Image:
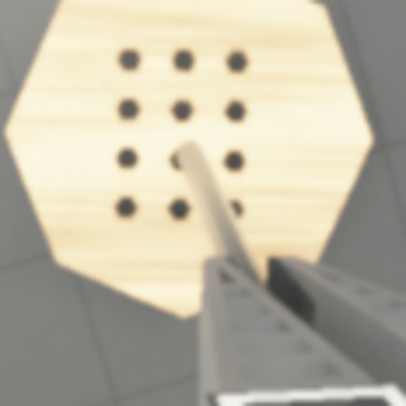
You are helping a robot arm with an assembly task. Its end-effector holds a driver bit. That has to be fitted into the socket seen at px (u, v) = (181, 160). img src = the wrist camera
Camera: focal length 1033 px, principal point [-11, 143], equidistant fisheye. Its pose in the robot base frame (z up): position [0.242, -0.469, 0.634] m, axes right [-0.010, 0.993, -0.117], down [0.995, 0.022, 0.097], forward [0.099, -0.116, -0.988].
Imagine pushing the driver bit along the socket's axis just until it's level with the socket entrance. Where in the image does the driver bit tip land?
[181, 140]
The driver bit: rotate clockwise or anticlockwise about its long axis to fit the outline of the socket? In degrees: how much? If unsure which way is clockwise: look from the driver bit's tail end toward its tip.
Hard to tell from this view: probably between 22° clockwise and 11° anticlockwise. A closer look or another angle would help.
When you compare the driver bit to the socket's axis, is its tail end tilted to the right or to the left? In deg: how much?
Right, 5°
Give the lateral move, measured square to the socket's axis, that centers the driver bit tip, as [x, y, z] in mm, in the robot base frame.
[4.8, 0.2, 0.0]
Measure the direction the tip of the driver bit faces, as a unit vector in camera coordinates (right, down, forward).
[0.03, -0.32, 0.95]
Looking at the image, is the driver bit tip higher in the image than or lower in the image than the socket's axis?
Higher
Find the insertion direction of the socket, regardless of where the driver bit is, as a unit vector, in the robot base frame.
[0.00, 0.00, -1.00]
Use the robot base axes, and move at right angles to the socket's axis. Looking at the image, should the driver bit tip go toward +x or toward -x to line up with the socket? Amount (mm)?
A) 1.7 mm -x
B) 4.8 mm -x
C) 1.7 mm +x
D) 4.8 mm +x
D
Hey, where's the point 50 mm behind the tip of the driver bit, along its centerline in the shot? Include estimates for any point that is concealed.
[232, 250]
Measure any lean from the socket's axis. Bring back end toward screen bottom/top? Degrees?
Toward screen top, 13°
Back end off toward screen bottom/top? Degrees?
Toward screen bottom, 13°
